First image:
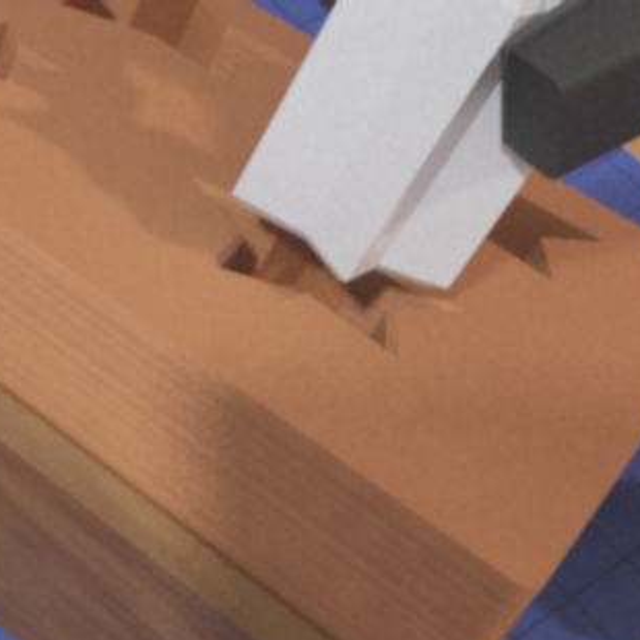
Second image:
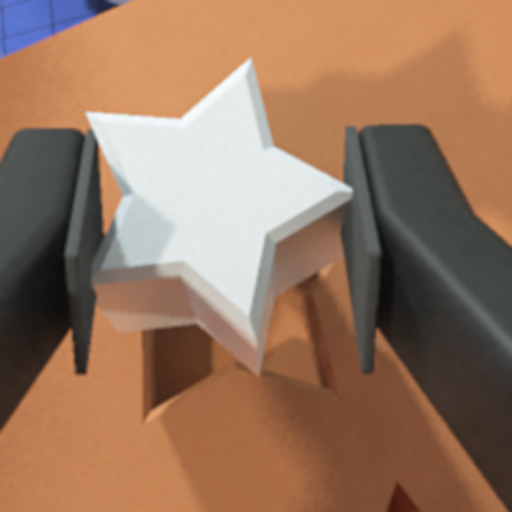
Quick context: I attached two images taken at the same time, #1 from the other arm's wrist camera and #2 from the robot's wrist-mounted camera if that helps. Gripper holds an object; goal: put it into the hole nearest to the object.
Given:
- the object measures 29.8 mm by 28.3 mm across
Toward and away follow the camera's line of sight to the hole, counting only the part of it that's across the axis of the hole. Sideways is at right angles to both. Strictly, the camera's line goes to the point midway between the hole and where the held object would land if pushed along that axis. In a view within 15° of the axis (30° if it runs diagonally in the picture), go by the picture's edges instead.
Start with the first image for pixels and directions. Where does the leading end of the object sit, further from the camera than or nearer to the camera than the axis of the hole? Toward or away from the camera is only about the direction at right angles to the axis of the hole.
nearer

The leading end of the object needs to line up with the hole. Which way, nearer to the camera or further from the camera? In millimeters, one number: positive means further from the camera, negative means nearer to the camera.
+1

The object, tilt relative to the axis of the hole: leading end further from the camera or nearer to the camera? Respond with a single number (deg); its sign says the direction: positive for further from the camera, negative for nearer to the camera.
+0.4

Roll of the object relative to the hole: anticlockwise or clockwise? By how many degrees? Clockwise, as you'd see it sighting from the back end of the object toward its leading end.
24.9 deg clockwise

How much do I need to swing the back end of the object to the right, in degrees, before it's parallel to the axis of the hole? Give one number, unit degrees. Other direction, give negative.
-2.1

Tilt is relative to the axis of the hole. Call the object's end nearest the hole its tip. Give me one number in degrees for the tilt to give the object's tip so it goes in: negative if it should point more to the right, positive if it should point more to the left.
-2.1°
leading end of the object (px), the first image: [333, 232]
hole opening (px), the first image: [320, 260]
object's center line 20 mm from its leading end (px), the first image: [422, 90]
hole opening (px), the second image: [223, 277]
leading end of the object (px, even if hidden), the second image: [218, 260]
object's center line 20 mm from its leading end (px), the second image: [212, 225]
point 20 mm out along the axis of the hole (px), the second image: [223, 243]
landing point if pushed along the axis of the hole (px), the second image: [218, 267]
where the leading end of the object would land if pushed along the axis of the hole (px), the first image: [316, 262]

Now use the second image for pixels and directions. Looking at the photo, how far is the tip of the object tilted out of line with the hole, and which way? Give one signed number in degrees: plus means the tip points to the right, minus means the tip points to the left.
1.9°

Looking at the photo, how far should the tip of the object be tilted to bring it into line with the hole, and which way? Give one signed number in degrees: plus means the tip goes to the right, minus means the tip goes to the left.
-1.9°
